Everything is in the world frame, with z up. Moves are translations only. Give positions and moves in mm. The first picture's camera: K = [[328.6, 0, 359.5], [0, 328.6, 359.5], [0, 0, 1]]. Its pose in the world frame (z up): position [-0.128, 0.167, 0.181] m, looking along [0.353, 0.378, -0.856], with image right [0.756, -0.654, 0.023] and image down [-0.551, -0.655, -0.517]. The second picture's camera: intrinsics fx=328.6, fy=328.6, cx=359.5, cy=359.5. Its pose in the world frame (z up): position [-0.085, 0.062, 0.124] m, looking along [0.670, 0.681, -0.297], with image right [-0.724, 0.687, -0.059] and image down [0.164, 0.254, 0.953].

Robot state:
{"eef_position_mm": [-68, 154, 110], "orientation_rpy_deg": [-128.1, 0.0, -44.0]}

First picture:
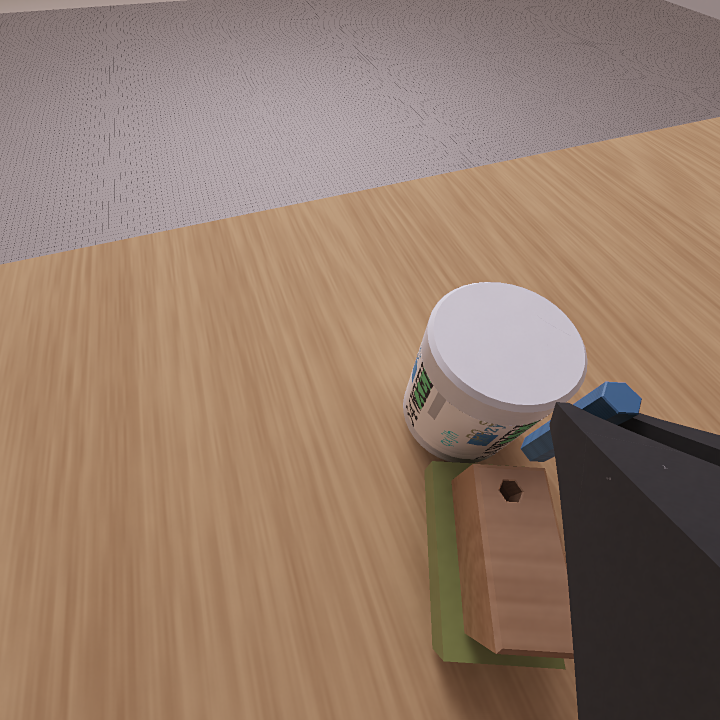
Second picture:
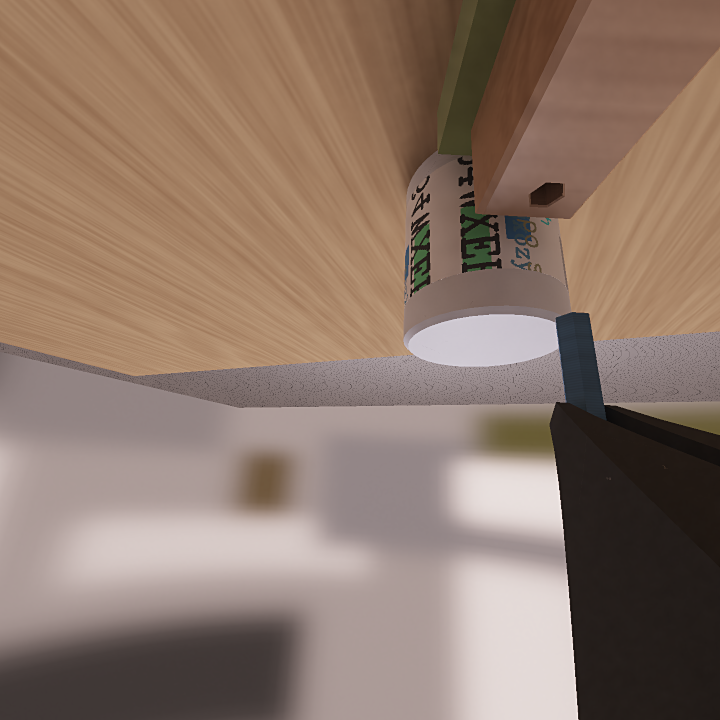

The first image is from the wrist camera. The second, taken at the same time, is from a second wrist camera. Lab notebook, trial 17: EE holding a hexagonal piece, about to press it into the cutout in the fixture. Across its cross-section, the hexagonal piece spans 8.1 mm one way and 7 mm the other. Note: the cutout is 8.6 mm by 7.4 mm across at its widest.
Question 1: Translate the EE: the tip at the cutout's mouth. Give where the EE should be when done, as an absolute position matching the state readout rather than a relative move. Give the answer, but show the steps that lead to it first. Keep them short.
Now at [-68, 154, 110]
Move by [0, -8, -32]
x: -68 + 0 = -68
y: 154 - 8 = 146
z: 110 - 32 = 78
=> [-68, 146, 78]
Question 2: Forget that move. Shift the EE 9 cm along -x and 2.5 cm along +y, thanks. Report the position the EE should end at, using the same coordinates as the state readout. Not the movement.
[-158, 179, 110]
